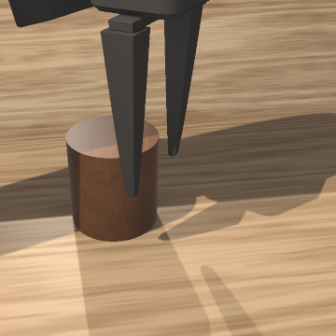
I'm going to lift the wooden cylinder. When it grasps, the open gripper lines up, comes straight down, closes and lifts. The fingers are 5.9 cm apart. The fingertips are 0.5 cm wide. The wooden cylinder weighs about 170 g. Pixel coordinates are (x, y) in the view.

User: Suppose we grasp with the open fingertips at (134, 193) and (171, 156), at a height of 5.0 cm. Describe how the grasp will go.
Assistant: A finger catches its edge, and pushes it aside.
